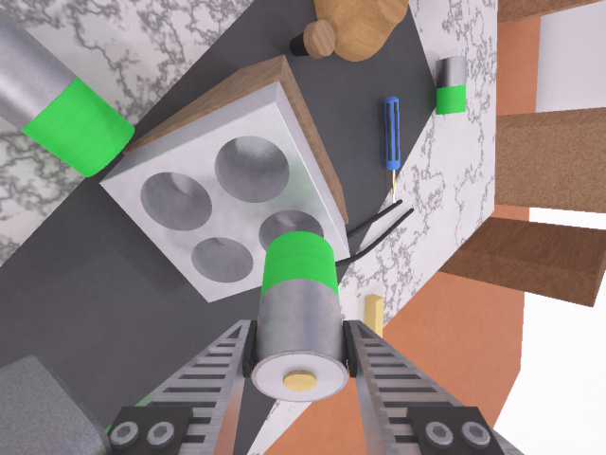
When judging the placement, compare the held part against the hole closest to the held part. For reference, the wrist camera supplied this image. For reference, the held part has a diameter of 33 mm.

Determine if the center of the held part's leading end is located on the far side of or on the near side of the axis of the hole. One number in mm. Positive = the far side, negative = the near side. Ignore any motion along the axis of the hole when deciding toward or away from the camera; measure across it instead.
0.2
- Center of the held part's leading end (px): (299, 257)
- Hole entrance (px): (291, 237)
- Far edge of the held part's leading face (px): (299, 281)
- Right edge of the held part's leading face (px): (333, 258)
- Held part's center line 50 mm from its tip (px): (299, 350)
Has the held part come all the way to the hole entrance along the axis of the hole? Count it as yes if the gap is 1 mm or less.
No
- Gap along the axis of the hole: 15.7 mm
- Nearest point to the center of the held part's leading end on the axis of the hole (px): (290, 257)
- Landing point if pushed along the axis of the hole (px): (299, 237)
